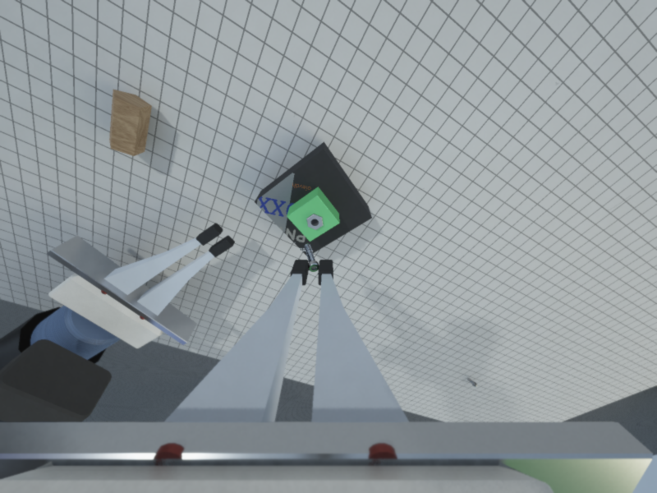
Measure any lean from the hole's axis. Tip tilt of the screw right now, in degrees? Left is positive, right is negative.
+14°
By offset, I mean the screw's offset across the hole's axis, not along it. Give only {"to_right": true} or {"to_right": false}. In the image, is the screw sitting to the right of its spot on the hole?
{"to_right": false}
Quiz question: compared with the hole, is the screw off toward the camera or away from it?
Away from it
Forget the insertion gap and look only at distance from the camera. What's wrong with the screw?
Too far from the camera.
